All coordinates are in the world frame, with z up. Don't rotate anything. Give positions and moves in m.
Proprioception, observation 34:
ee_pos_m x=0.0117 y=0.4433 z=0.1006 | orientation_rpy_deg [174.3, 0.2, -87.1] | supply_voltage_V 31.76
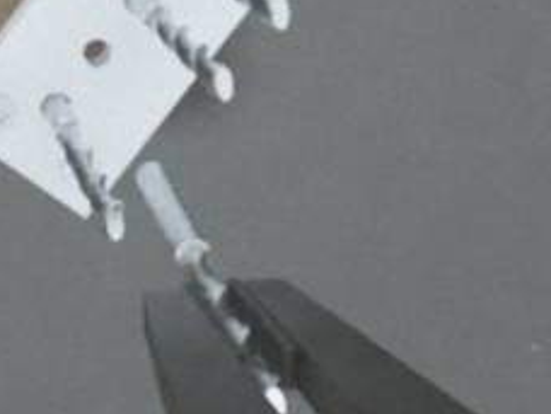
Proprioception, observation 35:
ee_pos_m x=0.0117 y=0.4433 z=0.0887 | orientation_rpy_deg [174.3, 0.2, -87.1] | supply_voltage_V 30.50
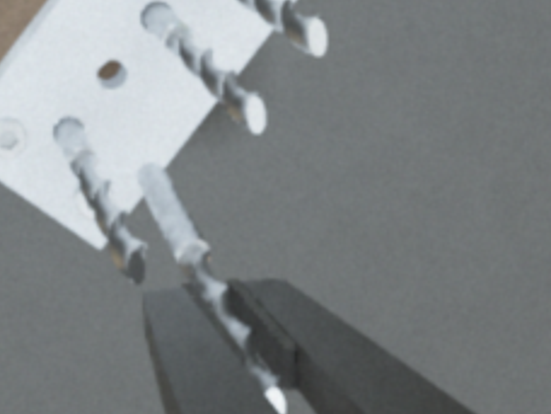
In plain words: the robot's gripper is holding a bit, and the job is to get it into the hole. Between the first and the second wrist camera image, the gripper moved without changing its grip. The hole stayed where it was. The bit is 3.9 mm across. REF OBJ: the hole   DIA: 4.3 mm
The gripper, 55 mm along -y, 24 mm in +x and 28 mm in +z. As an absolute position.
x=0.0357 y=0.3883 z=0.1167
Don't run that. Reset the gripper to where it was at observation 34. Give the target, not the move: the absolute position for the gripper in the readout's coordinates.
x=0.0117 y=0.4433 z=0.1006
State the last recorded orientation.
[174.3, 0.2, -87.1]
